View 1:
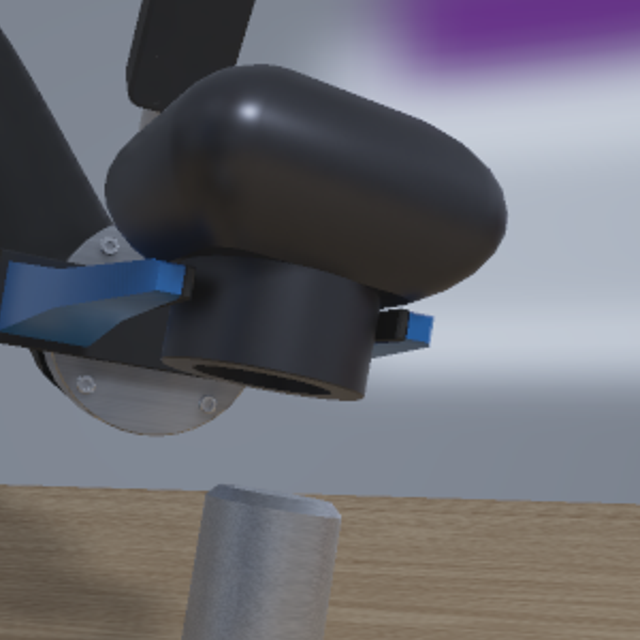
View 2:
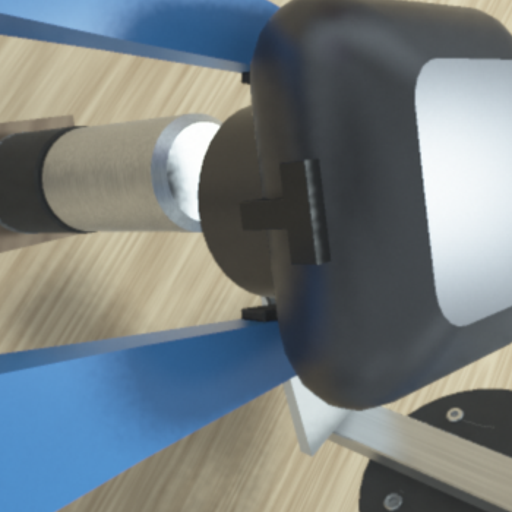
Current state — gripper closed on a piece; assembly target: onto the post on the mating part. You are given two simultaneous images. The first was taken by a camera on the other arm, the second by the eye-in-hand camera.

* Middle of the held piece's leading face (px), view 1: (261, 380)
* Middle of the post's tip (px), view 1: (275, 493)
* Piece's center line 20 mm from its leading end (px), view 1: (283, 264)
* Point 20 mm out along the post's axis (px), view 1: (294, 375)
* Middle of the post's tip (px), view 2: (207, 172)
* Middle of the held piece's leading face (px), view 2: (274, 199)
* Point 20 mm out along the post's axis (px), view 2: (281, 167)
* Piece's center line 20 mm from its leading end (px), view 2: (359, 194)
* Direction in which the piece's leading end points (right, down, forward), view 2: [-0.78, 0.05, 0.62]
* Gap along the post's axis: 1.81 cm
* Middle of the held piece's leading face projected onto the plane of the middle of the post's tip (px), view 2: (208, 201)
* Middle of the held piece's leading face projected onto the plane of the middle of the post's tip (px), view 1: (243, 488)
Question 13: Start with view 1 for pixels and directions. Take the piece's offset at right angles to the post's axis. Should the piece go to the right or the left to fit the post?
It should go to the right.
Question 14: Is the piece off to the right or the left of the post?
It's off to the left.
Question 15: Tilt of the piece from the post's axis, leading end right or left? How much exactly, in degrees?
1° left
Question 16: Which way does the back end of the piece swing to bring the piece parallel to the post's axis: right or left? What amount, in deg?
1° left
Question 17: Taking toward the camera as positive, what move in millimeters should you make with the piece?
-1.8 mm
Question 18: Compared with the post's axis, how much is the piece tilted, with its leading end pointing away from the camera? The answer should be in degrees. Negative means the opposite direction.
-1
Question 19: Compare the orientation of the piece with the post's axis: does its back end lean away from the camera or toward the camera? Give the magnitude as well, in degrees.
1° away
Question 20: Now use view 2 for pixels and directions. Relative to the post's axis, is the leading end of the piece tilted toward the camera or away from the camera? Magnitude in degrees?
1° away
